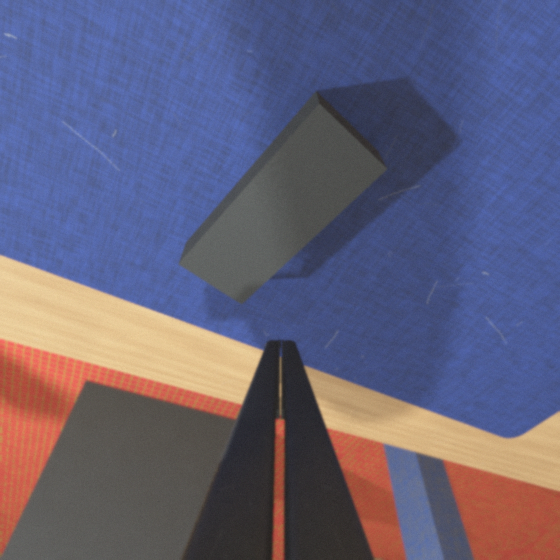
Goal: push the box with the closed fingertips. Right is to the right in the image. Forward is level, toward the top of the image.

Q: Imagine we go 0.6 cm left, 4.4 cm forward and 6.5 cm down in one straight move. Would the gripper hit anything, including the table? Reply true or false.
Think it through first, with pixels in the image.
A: Path of the gripper's tip: (281, 344) to (268, 140)
Height above the table: 10.1 cm to 3.6 cm
Nothing is in the way.
Answer: false
